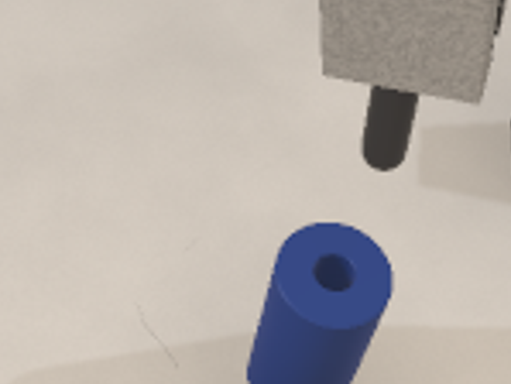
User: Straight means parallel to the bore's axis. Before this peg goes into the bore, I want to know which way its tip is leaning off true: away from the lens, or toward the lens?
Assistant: Toward the lens
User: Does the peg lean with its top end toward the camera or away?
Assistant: away
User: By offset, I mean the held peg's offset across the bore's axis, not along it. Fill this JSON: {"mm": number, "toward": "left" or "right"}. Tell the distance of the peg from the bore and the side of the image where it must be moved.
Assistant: {"mm": 1.0, "toward": "left"}
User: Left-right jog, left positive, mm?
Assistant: 1.0 mm
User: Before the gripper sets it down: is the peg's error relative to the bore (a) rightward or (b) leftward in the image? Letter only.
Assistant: a
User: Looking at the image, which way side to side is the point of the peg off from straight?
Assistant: Right
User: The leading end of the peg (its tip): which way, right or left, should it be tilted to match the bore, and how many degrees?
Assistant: Left, 7°
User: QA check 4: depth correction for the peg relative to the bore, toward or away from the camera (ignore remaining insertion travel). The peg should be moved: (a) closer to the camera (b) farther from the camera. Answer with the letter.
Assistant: b
